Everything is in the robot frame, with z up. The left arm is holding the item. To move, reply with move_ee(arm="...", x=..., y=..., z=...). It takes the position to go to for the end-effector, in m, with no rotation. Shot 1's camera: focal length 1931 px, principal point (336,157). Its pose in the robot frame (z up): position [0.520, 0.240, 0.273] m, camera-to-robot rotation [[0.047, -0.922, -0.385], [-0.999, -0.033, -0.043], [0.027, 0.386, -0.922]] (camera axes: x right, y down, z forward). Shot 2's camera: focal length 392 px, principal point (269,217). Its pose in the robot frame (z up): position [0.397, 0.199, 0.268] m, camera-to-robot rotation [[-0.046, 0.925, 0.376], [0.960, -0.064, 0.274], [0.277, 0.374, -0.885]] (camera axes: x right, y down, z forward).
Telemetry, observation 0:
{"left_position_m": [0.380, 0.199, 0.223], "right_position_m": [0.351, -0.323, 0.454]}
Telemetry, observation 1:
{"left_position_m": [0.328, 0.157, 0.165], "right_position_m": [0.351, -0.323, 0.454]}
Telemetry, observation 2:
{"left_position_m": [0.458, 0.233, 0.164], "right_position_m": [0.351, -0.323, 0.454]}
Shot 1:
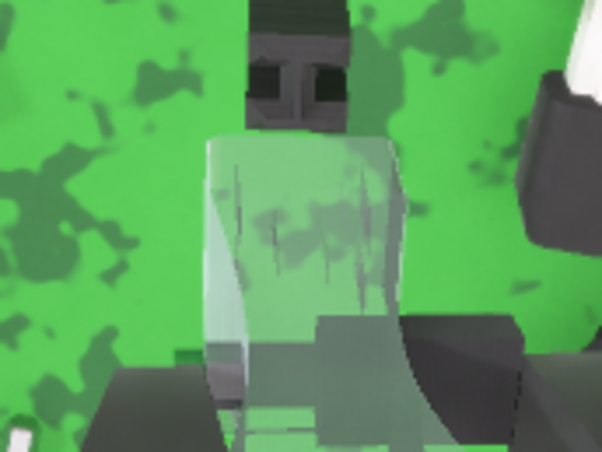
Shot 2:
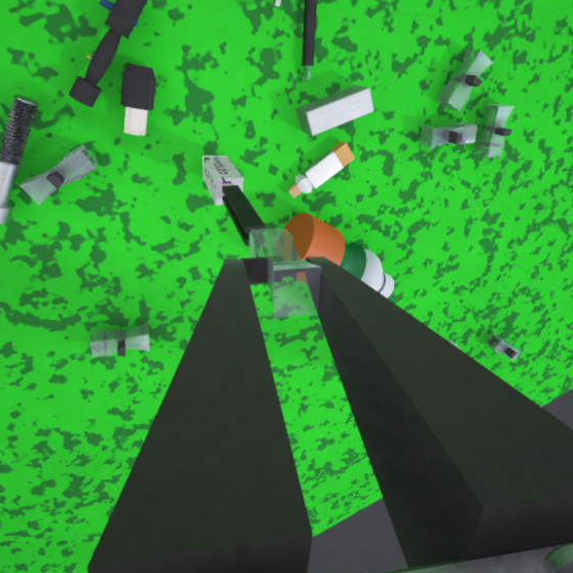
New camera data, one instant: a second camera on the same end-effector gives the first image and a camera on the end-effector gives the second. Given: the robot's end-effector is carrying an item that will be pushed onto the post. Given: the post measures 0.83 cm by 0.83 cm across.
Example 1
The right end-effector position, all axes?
[0.351, -0.323, 0.454]
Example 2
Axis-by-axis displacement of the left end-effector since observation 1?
[0.130, 0.076, -0.001]
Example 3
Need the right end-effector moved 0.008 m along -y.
move_ee(arm="right", x=0.351, y=-0.331, z=0.454)
